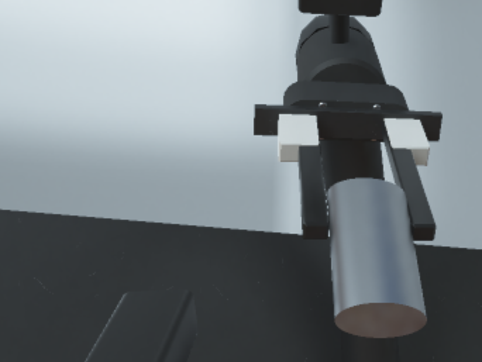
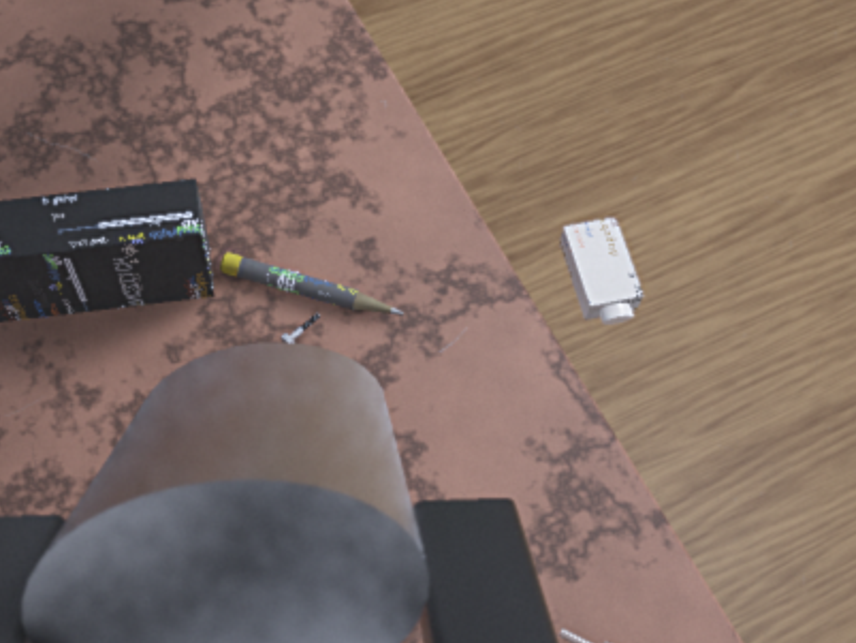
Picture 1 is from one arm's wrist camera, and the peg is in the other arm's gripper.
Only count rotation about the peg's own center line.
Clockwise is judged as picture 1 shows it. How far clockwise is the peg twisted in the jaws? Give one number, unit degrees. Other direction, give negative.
4.2
